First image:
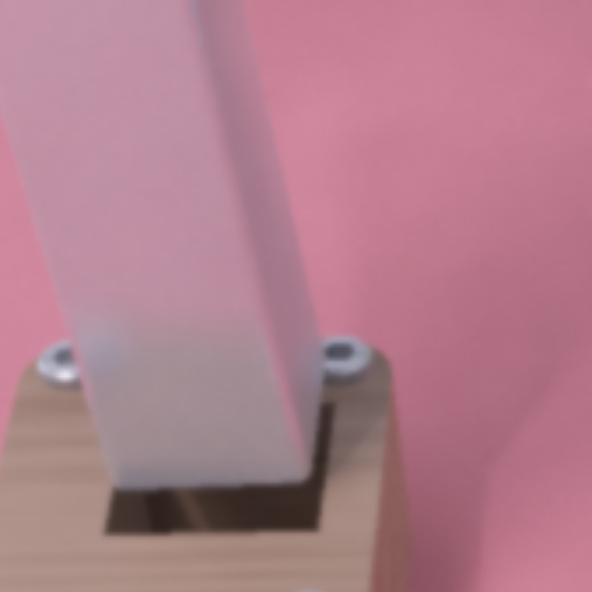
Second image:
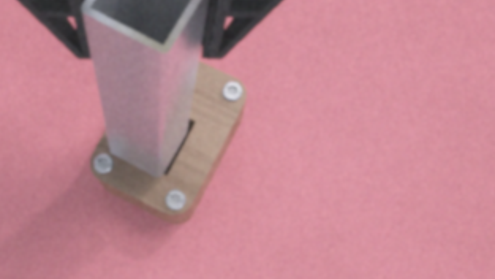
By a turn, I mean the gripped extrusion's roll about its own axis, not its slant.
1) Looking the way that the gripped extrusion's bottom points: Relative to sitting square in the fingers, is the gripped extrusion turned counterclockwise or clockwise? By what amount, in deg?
29° clockwise
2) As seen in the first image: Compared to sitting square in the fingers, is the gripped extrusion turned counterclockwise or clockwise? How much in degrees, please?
29° clockwise
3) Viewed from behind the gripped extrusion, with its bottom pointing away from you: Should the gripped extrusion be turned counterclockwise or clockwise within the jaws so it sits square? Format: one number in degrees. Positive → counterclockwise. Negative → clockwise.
+29
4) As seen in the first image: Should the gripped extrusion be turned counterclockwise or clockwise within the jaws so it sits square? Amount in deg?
29° counterclockwise
